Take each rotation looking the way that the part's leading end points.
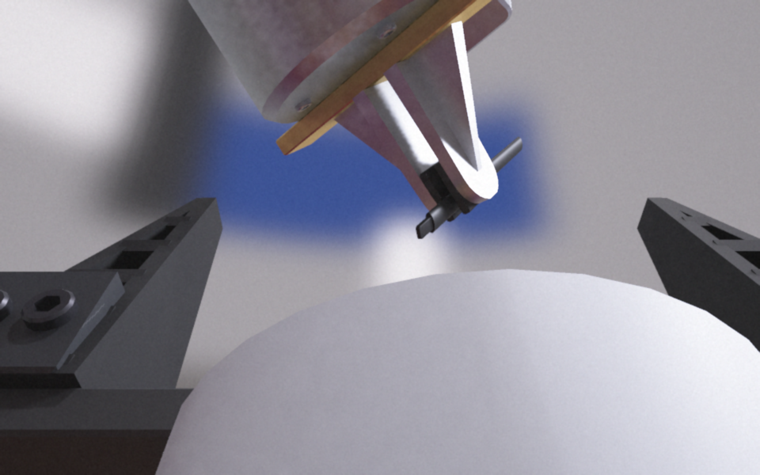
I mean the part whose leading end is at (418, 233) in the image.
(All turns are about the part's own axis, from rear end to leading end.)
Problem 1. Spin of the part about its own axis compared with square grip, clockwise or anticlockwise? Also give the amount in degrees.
anticlockwise, 25 deg
